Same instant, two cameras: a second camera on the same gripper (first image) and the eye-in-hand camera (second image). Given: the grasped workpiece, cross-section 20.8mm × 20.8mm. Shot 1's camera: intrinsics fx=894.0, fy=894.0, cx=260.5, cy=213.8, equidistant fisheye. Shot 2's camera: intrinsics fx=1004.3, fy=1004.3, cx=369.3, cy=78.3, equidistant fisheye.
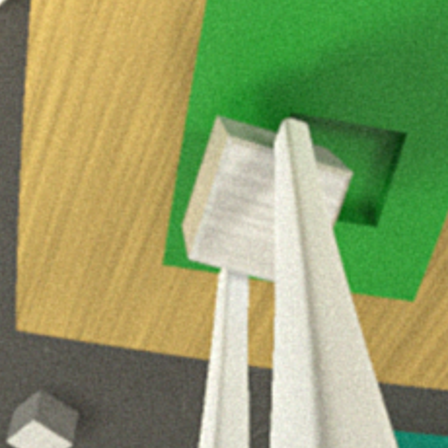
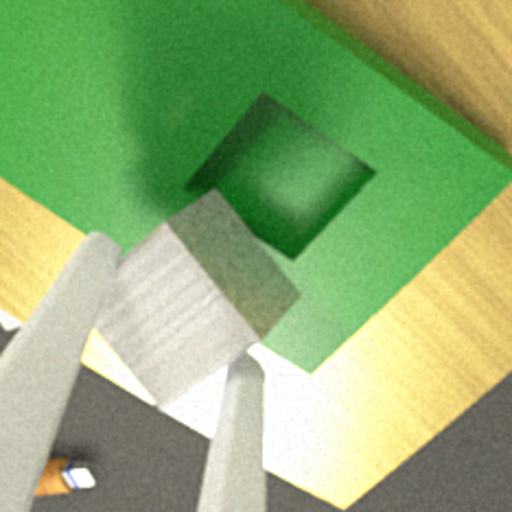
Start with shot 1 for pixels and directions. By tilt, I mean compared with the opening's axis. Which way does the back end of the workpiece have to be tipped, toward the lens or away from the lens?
Away from the lens
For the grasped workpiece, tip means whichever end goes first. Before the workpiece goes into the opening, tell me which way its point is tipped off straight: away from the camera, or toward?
Away
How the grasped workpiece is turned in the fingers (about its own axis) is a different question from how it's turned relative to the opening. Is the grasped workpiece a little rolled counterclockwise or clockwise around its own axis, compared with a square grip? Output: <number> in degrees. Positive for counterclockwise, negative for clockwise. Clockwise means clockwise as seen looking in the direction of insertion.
-1
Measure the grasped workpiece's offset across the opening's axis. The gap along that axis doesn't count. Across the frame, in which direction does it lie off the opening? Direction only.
left
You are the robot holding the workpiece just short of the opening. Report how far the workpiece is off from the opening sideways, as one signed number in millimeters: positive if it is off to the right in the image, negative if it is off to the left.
-15.1 mm
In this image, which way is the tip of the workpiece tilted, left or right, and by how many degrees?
Left, 9 degrees
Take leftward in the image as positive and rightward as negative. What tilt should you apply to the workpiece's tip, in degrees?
-9°
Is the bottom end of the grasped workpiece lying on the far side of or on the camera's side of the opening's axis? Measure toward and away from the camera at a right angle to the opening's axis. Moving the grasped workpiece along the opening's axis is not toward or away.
camera's side
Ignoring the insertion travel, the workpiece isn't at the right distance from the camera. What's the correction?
Move it farther from the camera.
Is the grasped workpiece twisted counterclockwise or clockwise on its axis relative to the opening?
clockwise
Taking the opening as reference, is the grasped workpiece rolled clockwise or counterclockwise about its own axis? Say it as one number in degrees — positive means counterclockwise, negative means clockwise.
-9
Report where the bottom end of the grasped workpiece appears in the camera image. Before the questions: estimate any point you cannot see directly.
[254, 186]
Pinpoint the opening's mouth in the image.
[335, 172]
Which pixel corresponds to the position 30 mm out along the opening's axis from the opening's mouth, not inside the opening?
[348, 272]
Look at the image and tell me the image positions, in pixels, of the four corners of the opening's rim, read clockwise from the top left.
[290, 112], [407, 132], [377, 227], [267, 210]
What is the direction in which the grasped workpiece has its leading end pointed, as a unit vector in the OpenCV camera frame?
[-0.14, -0.28, 0.95]
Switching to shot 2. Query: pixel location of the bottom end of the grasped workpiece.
[214, 276]
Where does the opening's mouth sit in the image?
[278, 180]
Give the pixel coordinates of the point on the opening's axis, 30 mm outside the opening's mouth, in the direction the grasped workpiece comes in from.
[257, 296]
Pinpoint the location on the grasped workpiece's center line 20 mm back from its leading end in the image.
[160, 322]
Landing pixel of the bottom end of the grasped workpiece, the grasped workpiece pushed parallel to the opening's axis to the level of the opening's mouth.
[222, 243]
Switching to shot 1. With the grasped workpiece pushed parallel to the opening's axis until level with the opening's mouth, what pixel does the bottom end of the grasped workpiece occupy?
[254, 158]
